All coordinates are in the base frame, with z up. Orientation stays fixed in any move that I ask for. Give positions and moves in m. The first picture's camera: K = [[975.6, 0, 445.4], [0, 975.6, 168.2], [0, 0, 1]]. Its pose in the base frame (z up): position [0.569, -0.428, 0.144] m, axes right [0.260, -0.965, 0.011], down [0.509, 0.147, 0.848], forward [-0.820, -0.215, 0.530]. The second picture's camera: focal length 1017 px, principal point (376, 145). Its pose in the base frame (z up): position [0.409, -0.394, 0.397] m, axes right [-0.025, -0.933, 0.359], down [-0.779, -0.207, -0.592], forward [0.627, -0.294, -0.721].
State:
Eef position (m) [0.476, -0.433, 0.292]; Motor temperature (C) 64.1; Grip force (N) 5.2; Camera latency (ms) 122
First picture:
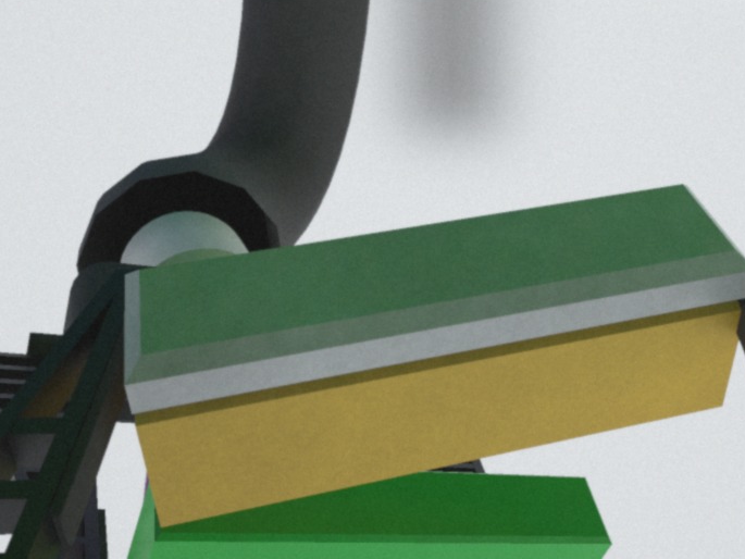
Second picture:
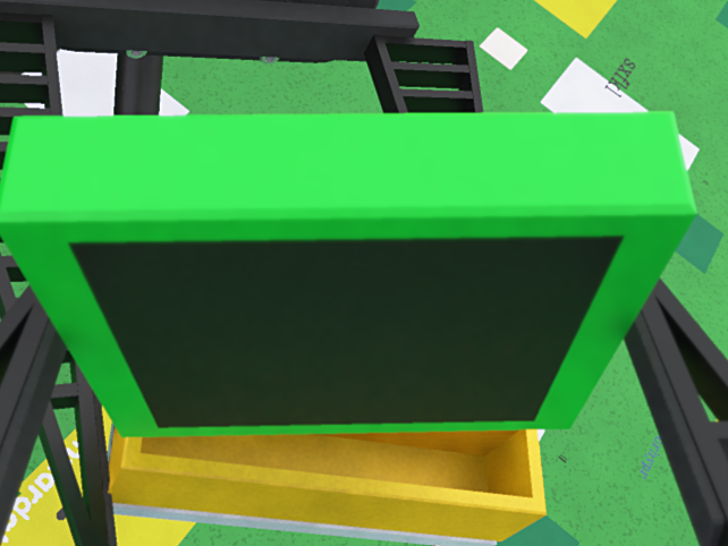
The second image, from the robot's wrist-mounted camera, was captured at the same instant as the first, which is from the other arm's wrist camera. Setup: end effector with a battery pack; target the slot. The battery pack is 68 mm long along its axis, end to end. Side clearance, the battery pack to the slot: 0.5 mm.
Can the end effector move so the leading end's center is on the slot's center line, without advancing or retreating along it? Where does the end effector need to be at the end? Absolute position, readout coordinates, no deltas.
[0.476, -0.439, 0.292]
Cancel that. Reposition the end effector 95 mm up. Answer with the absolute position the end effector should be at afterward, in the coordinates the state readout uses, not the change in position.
[0.476, -0.433, 0.387]
